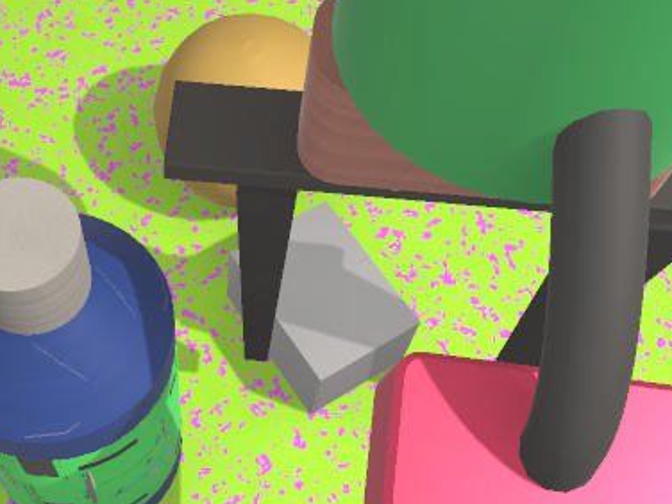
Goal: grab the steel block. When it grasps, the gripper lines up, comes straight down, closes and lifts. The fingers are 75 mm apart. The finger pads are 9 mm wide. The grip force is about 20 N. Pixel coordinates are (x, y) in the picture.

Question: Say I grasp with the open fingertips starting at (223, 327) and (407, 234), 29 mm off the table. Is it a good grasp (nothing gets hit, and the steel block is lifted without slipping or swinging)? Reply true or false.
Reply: true
